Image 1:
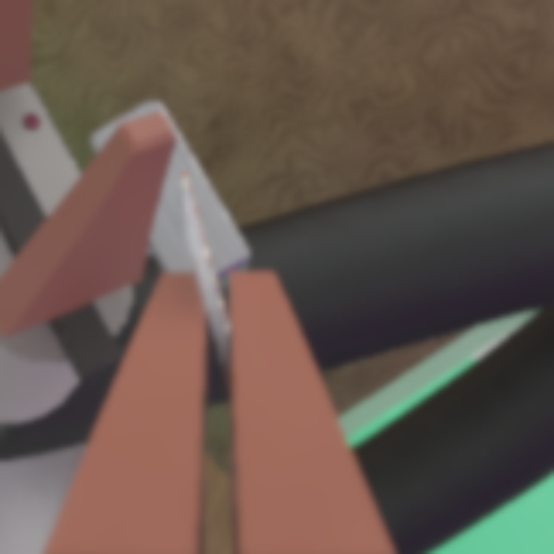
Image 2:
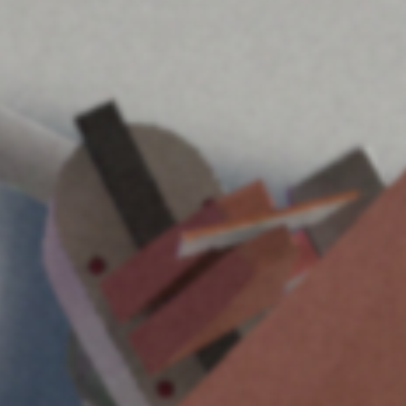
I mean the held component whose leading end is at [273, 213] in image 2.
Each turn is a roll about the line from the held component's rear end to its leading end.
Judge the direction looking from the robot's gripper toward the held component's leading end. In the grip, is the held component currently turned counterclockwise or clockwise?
counterclockwise
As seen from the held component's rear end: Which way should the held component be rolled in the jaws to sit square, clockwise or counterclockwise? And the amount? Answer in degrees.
clockwise, 14.4°
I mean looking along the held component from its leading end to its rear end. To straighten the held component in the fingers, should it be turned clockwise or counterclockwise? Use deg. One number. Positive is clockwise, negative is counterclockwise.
-14.4
